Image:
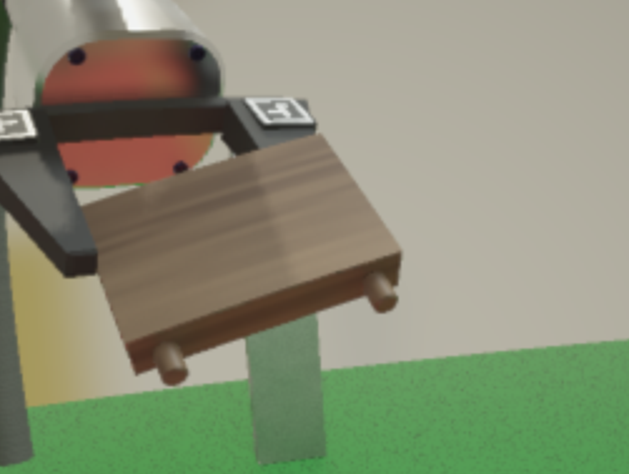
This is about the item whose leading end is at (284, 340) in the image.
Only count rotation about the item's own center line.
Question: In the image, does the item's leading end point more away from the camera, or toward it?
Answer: toward

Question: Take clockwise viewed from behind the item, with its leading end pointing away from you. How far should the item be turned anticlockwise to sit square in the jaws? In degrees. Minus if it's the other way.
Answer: 16

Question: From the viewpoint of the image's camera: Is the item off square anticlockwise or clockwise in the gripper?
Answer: anticlockwise
